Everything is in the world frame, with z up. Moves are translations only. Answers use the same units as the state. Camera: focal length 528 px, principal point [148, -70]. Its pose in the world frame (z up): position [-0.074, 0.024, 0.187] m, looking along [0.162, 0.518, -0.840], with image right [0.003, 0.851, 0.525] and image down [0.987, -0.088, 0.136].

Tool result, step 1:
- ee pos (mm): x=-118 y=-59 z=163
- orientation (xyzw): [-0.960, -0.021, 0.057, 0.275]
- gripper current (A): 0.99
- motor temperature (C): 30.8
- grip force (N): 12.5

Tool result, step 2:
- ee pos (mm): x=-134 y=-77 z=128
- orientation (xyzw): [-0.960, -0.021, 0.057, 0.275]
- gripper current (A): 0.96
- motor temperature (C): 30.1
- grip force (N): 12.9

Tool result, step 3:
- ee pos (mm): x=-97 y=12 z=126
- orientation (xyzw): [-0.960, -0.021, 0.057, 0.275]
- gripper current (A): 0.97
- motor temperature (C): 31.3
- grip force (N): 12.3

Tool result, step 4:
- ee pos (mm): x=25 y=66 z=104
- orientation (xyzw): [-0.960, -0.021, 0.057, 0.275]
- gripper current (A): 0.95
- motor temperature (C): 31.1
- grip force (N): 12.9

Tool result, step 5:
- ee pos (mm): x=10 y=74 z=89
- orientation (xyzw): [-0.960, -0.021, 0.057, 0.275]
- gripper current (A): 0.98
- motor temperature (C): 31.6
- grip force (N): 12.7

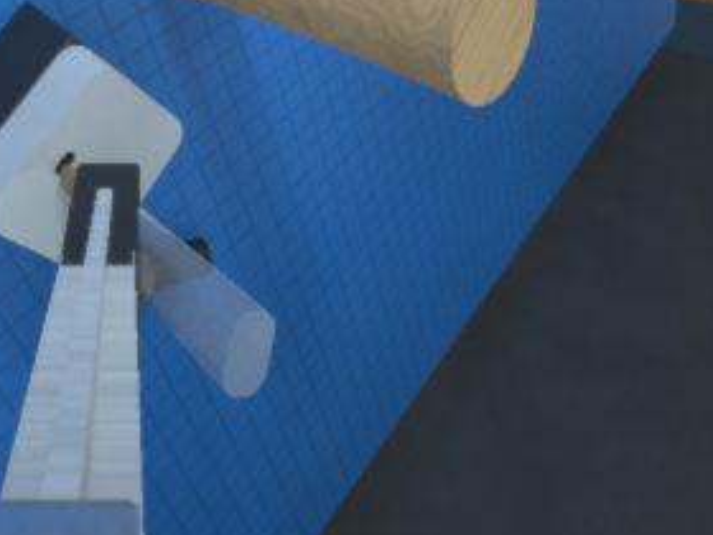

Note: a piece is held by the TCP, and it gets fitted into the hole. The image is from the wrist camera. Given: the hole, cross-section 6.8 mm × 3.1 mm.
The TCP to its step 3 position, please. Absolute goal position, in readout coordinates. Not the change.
x=-97 y=12 z=126

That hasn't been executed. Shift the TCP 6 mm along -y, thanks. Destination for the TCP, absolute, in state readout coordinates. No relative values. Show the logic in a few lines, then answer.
Now at x=10 y=74 z=89
Move by x=0 y=-6 z=0
x: 10 + 0 = 10
y: 74 - 6 = 68
z: 89 + 0 = 89
Answer: x=10 y=68 z=89
